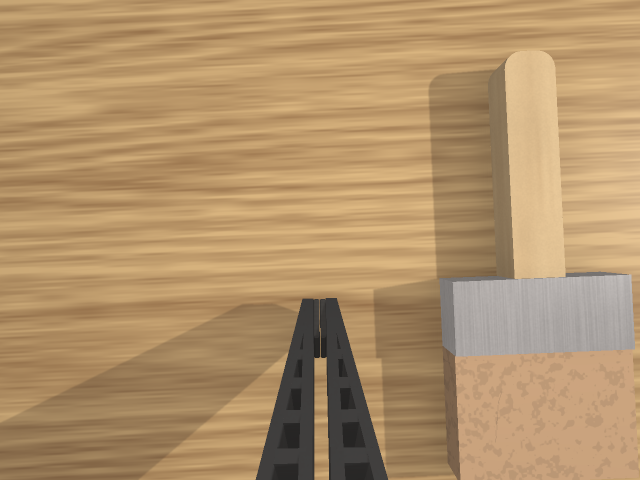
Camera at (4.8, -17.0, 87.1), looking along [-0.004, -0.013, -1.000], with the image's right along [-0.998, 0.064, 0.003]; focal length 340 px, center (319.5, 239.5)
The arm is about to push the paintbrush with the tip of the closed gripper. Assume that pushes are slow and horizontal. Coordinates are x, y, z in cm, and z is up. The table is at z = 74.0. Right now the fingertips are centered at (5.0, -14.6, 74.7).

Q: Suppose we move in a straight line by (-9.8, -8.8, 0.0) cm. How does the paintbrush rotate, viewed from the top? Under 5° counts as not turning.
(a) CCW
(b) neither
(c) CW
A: c
